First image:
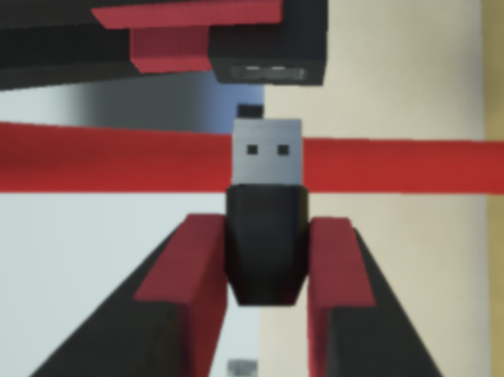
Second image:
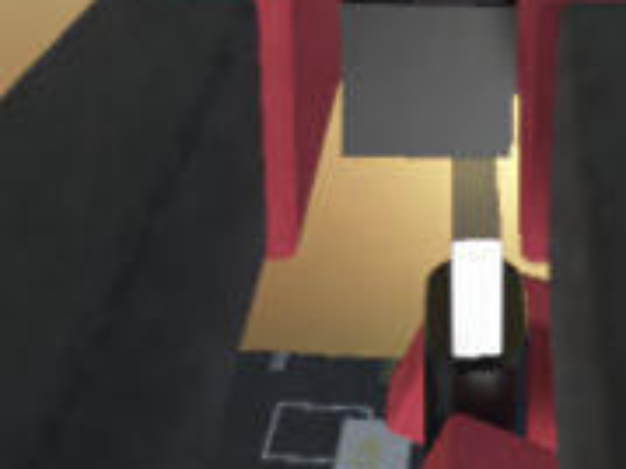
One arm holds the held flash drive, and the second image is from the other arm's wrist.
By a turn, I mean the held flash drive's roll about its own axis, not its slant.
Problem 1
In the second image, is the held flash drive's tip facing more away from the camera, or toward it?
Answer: Toward
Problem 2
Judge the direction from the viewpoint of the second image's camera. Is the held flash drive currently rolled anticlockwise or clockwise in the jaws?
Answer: Anticlockwise
